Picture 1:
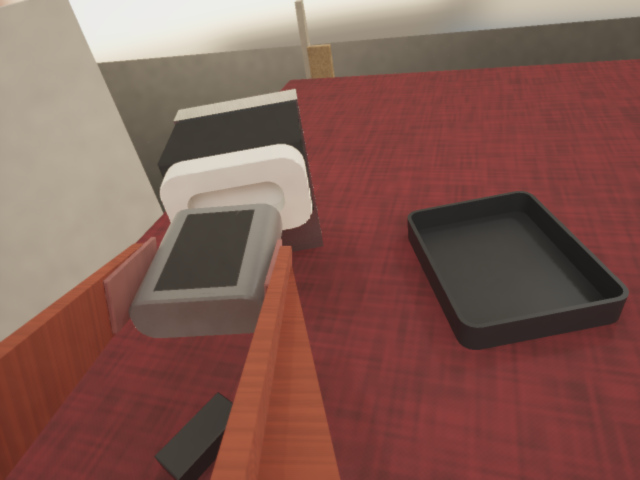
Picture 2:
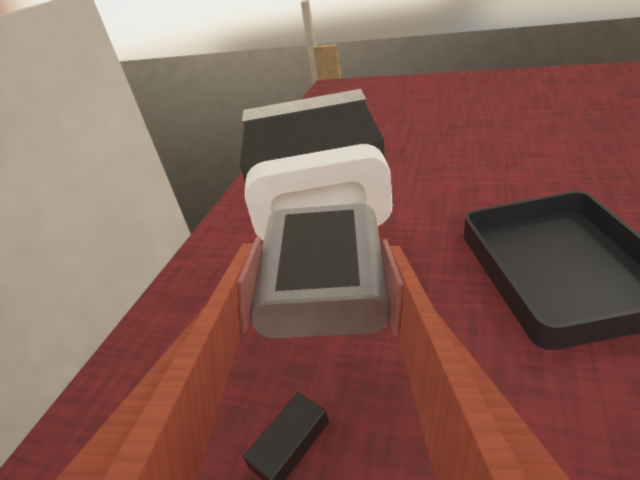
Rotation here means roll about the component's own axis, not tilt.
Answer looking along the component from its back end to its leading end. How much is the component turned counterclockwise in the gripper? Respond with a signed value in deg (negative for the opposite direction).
6

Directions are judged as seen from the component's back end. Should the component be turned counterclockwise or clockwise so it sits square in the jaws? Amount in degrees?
6 degrees clockwise

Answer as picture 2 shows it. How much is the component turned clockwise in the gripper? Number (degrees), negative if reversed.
-6

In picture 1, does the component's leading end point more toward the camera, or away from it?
Away

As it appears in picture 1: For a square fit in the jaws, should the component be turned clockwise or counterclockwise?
Clockwise
